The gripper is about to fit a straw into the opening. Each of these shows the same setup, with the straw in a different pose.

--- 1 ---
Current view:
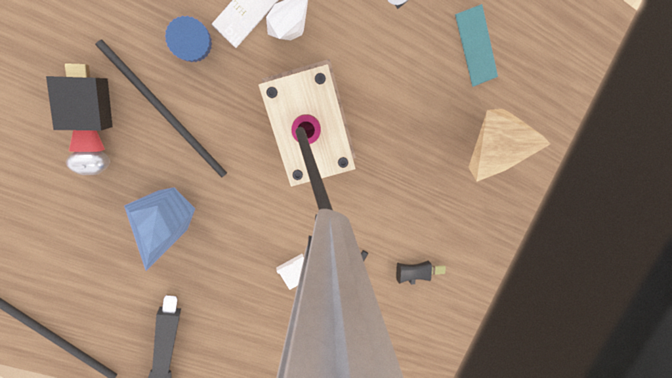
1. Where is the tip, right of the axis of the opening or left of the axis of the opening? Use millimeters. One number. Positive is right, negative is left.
-2.6
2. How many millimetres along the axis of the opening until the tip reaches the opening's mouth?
Unclear from nearly end-on: roughly 5 to 26 mm. A look from the side would help.

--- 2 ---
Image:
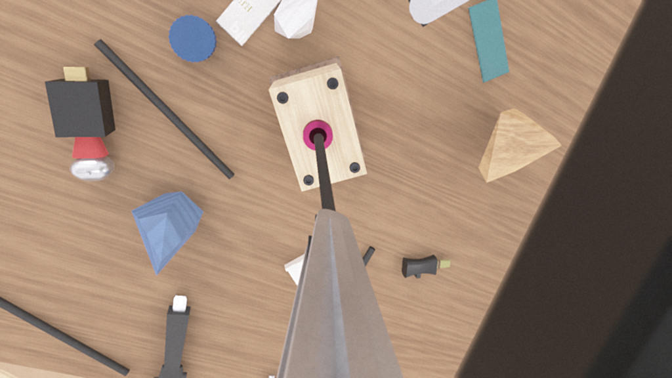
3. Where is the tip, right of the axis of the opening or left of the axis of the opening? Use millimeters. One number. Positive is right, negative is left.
0.2
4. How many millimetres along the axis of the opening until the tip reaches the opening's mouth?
Unclear from nearly end-on: roughly 0 to 18 mm. A look from the side would help.

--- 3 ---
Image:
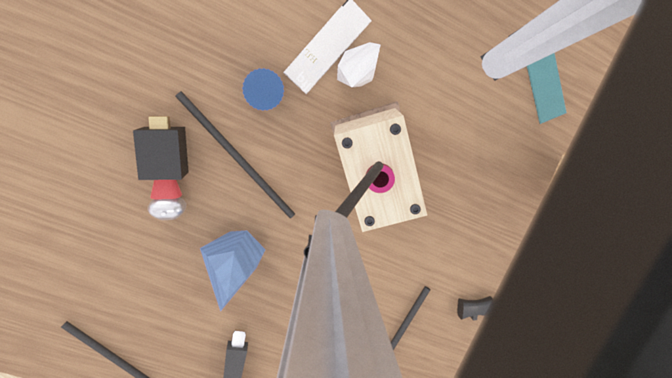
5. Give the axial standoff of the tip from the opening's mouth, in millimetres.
5.2 mm

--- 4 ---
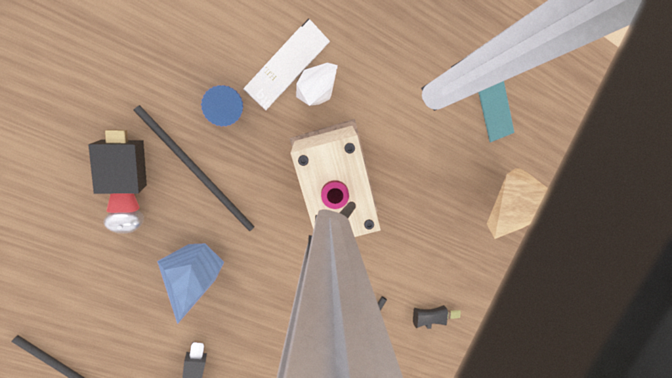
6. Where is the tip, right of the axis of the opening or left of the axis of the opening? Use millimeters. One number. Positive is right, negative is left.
7.7
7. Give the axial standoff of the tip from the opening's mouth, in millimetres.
8.7 mm

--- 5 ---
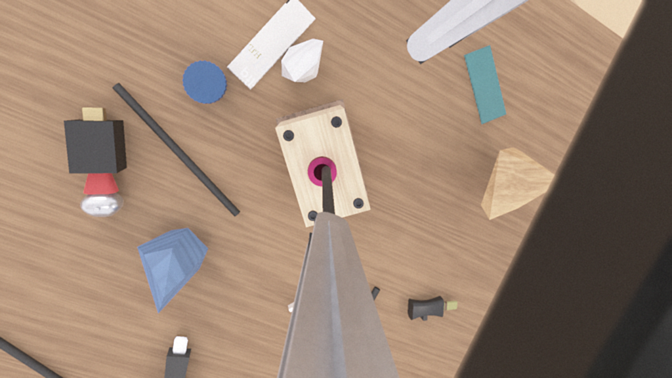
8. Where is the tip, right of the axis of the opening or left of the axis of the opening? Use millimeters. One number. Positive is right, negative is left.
2.1
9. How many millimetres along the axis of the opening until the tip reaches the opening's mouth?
Unclear from nearly end-on: roughly 0 to 17 mm. A look from the side would help.

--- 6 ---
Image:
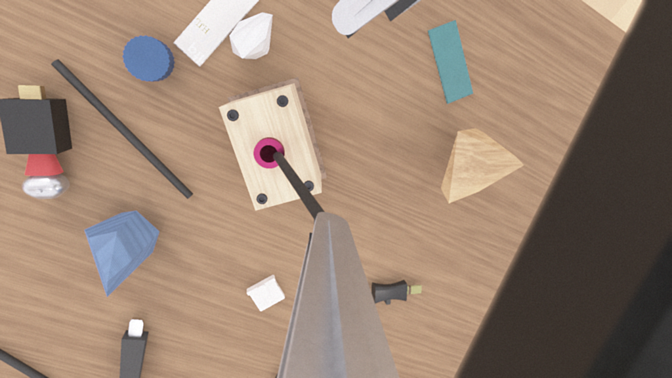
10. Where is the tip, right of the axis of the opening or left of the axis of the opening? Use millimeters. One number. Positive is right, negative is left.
4.6
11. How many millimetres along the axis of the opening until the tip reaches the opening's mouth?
Unclear from nearly end-on: roughly 0 to 17 mm. A look from the side would help.

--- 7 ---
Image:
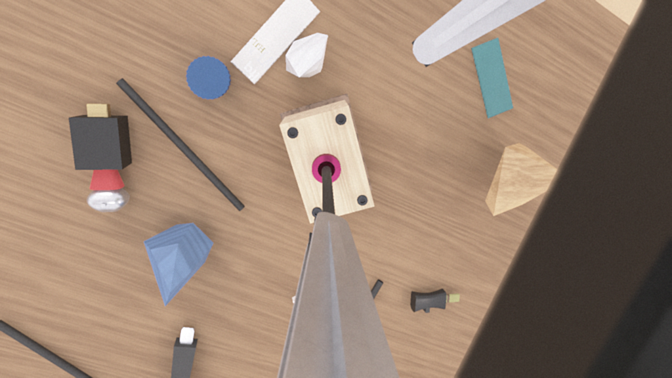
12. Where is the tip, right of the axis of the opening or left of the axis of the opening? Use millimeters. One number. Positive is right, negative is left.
0.0
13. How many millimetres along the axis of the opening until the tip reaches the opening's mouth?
Unclear from nearly end-on: roughly 0 to 18 mm. A look from the side would help.

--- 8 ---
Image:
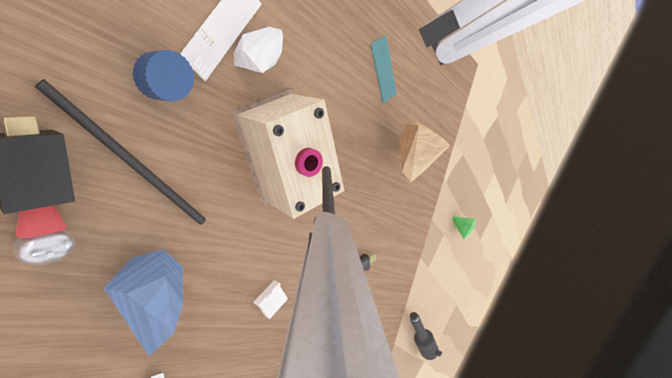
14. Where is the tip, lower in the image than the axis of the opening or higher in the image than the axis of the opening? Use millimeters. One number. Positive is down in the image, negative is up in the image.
0.5
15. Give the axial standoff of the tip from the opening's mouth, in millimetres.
11.6 mm
